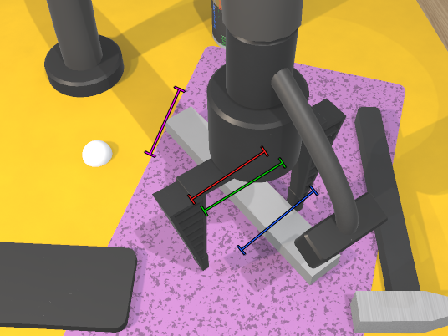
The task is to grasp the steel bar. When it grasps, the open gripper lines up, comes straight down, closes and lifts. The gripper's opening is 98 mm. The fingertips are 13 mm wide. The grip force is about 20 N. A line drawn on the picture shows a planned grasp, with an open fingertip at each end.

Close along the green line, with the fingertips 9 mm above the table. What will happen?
It's held firmly, and lifts cleanly.
